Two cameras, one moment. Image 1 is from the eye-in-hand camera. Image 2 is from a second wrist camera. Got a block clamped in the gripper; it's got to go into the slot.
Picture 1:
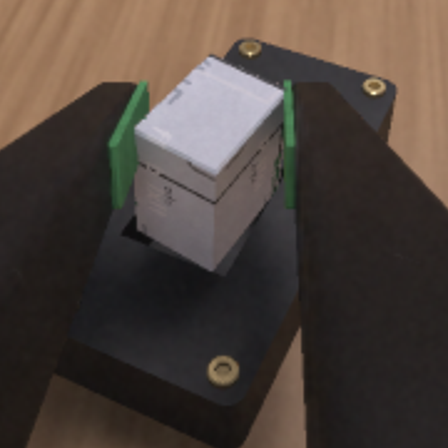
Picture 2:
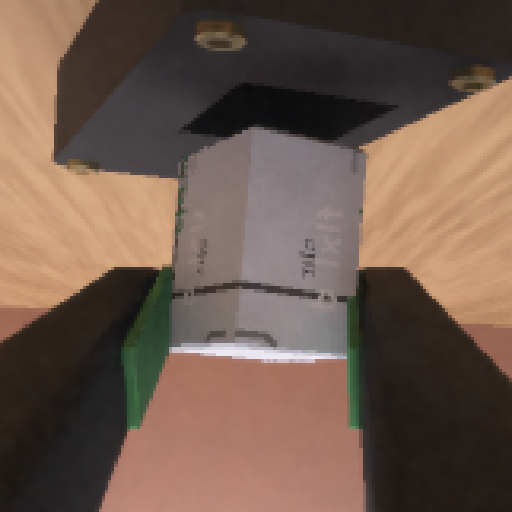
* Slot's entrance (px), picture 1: (206, 200)
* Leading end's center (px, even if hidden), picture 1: (209, 209)
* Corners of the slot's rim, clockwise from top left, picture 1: (191, 136), (287, 169), (225, 276), (119, 234)
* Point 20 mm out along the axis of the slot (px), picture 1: (204, 137)
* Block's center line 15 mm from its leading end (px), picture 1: (211, 161)
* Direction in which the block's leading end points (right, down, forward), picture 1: [-0.08, 0.71, 0.70]
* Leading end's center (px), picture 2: (270, 152)
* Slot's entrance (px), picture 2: (283, 119)
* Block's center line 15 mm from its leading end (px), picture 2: (261, 252)
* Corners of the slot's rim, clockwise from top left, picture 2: (178, 131), (241, 81), (401, 106), (316, 149)
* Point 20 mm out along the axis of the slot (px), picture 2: (278, 246)
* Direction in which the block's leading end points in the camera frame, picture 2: [0.08, -0.99, 0.12]
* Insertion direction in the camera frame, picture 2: [0.03, -0.99, 0.10]
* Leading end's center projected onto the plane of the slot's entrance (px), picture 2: (272, 104)
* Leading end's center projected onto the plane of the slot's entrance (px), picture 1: (210, 231)
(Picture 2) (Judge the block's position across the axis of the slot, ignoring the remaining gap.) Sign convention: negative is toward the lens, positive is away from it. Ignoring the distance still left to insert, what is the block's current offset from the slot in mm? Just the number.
-8
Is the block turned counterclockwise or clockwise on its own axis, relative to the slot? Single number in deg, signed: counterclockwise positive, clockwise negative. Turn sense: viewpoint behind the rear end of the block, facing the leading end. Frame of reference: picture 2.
-7
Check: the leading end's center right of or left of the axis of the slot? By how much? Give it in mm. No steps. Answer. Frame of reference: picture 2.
2 mm left
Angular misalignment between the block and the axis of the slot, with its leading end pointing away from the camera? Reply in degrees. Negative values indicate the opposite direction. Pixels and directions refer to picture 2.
1
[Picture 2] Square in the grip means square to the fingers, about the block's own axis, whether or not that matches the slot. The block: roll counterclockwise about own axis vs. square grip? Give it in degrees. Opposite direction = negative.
-31
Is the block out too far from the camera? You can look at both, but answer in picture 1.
No
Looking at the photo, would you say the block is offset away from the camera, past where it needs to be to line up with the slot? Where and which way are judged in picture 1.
No
